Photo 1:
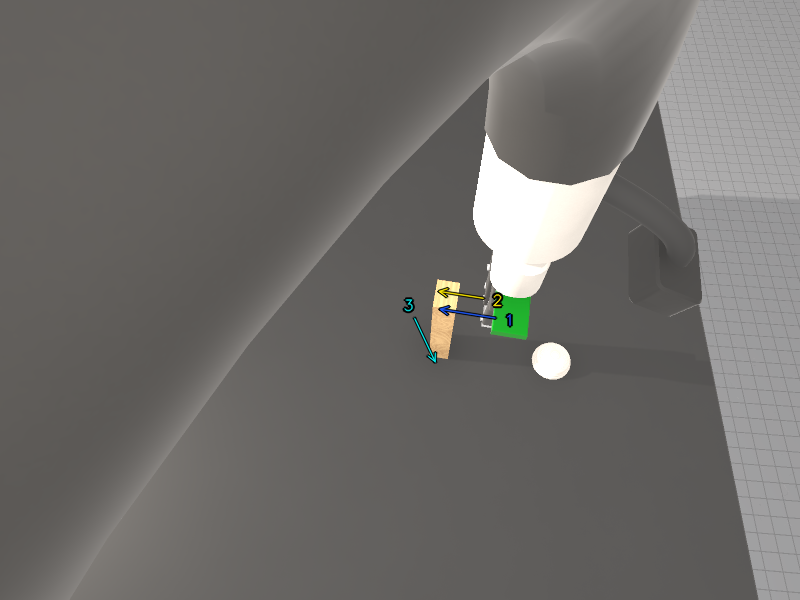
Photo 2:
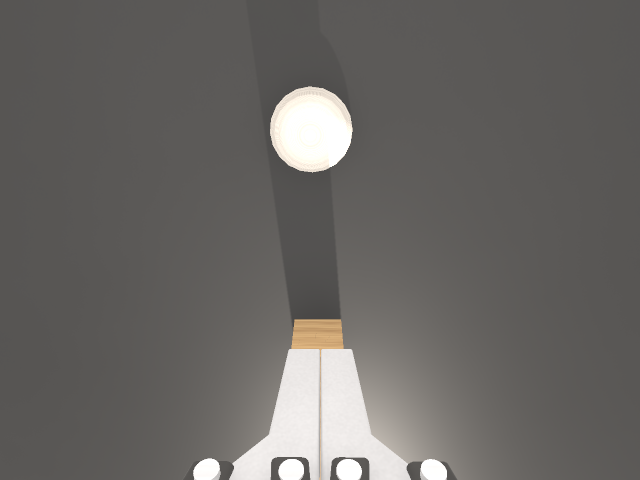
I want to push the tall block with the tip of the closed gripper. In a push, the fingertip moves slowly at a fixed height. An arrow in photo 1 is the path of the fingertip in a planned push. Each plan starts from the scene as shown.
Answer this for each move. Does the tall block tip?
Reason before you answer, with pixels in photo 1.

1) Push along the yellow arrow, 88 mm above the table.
Center of mass: [443, 322]
Path: [483, 298] to [439, 291]
The push is 88 mm up, and the edge of the base is 10 mm past the center of mass.
Tipping takes table friction over about 0.1, and most tables have more.
Answer: Yes

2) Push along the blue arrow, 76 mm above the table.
Center of mass: [443, 322]
Path: [495, 318] to [440, 309]
The push is 76 mm up, and the edge of the base is 8 mm past the center of mass.
Tipping takes table friction over about 0.1, and most tables have more.
Answer: Yes
